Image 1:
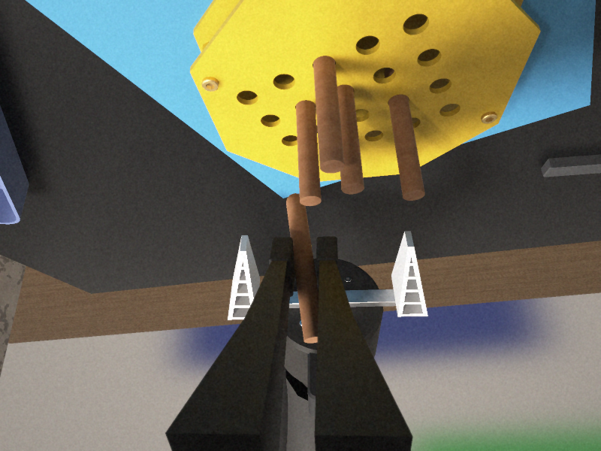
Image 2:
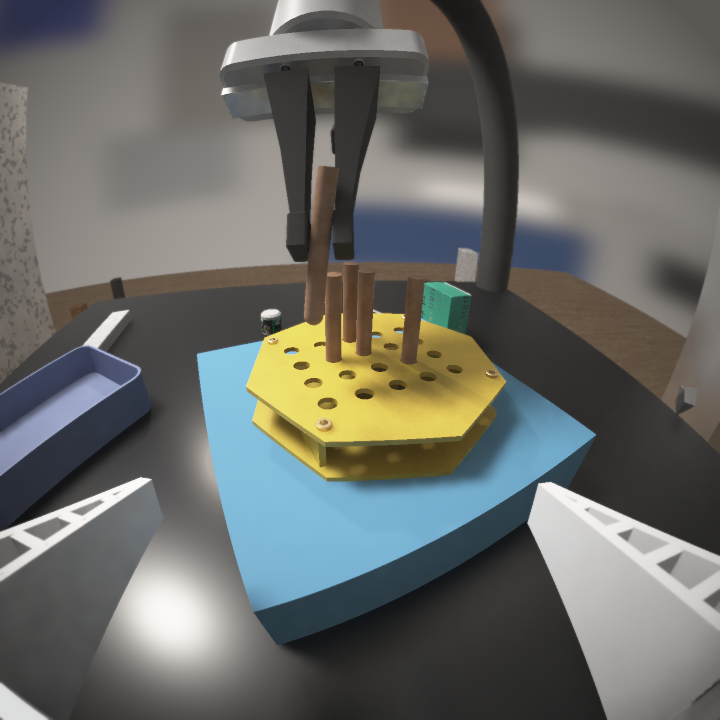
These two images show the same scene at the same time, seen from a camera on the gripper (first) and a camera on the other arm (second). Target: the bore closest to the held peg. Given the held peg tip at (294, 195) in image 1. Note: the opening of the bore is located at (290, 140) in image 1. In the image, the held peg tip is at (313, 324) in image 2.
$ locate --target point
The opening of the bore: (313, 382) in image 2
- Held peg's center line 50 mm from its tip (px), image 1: (309, 304)
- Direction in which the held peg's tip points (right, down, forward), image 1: [-0.12, -0.86, 0.49]
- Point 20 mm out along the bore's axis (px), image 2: (311, 343)
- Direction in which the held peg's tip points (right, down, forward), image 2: [-0.12, 0.90, 0.41]
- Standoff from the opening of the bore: 28.6 mm
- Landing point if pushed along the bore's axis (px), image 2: (315, 382)
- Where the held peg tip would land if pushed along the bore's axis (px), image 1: (292, 140)
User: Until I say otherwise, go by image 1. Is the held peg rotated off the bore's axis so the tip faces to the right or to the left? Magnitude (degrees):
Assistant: Left, 5°
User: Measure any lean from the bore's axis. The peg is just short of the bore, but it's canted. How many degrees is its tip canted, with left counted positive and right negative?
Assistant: +5°
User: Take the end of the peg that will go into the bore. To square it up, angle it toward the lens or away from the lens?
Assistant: Toward the lens
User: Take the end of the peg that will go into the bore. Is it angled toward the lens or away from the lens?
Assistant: Away from the lens
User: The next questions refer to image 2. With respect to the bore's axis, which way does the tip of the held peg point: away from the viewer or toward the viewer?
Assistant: Toward
